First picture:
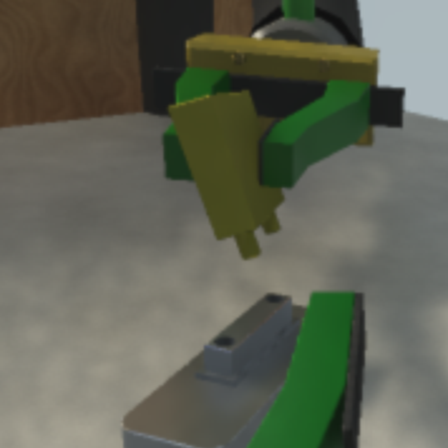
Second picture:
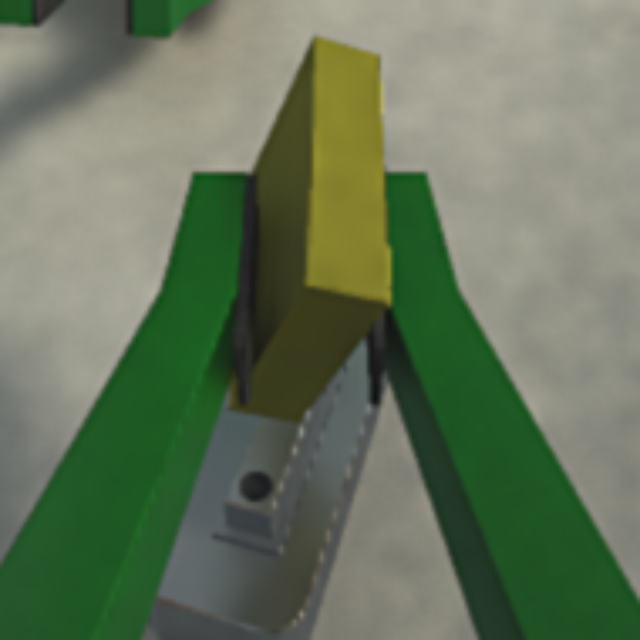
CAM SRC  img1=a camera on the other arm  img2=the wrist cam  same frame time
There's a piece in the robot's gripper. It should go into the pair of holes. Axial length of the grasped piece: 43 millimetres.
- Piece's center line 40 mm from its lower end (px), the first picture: (216, 109)
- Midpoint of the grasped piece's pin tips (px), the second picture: (257, 313)
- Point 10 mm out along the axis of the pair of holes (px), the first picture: (250, 290)
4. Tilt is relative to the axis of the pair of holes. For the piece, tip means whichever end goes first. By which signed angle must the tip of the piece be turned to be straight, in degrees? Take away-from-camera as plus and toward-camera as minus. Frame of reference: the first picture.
+12°
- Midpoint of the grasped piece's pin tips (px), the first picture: (263, 243)
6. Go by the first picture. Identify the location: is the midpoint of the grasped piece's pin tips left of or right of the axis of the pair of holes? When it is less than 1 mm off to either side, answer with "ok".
Right
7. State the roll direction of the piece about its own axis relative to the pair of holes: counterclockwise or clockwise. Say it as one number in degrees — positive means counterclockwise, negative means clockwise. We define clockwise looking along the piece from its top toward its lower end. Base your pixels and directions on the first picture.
17
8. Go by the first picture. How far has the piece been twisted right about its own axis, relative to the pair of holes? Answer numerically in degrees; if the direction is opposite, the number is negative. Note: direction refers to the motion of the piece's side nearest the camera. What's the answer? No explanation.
17
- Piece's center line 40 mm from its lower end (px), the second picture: (340, 167)
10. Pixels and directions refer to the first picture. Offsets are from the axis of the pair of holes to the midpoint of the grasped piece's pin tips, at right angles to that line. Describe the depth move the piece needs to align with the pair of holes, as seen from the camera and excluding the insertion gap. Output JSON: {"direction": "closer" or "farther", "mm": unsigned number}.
{"direction": "farther", "mm": 2.5}
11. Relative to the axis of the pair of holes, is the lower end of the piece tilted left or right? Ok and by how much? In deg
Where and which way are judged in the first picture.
Right, 18 degrees
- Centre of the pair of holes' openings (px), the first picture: (251, 318)
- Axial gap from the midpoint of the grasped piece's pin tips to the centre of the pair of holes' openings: 26.5 mm
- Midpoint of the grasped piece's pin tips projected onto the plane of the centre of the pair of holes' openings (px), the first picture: (264, 322)
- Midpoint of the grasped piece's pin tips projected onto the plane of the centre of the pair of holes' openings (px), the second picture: (262, 404)
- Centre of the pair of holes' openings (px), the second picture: (285, 412)
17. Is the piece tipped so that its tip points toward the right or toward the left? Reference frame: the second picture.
Its tip points toward the left.
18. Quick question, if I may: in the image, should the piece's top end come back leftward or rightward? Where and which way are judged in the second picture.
It should come back 19° leftward.
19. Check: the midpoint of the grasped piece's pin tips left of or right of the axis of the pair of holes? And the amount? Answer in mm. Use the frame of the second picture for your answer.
Left, 4.3 mm
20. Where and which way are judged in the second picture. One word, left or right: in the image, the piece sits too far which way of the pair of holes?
left
